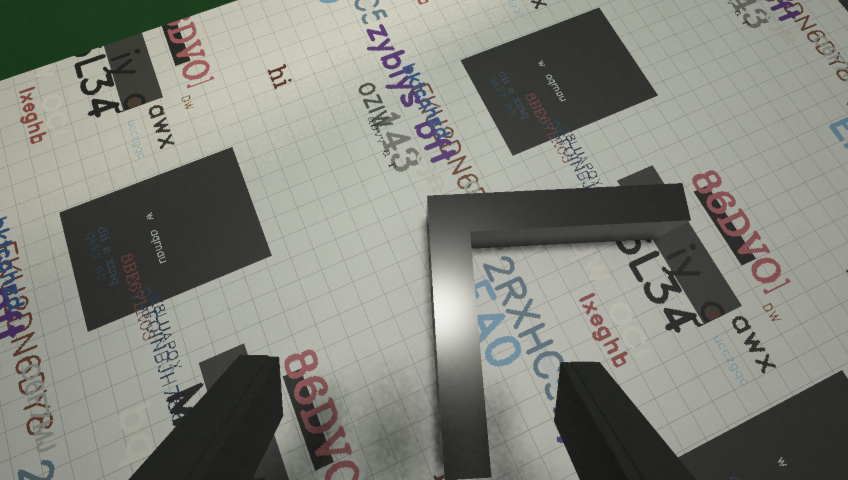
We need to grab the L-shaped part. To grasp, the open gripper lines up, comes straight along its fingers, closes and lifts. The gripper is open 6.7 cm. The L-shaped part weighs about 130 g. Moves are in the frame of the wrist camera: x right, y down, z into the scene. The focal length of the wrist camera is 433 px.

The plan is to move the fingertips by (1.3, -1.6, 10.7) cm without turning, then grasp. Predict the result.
It's held firmly, and lifts cleanly.
